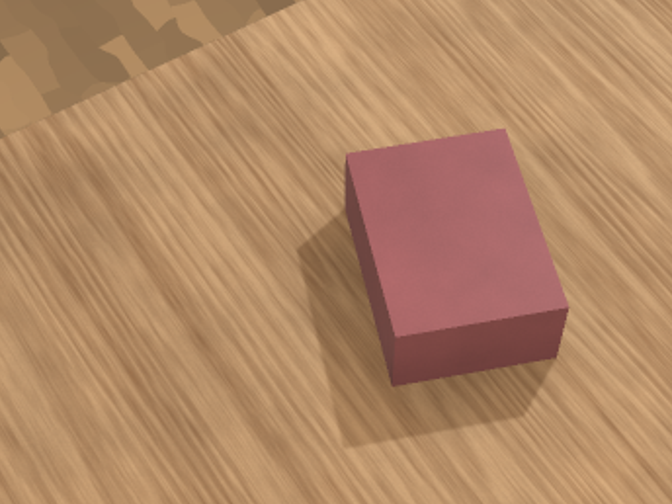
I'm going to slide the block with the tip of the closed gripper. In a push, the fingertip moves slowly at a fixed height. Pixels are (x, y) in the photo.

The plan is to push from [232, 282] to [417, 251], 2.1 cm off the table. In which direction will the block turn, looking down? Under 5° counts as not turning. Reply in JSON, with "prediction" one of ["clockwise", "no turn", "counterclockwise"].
{"prediction": "no turn"}
